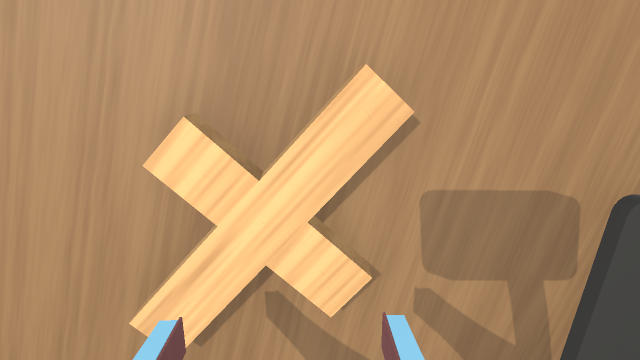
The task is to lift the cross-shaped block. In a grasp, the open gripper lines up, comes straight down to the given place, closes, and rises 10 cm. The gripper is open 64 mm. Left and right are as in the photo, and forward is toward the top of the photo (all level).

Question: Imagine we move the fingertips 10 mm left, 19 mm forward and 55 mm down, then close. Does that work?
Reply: Yes
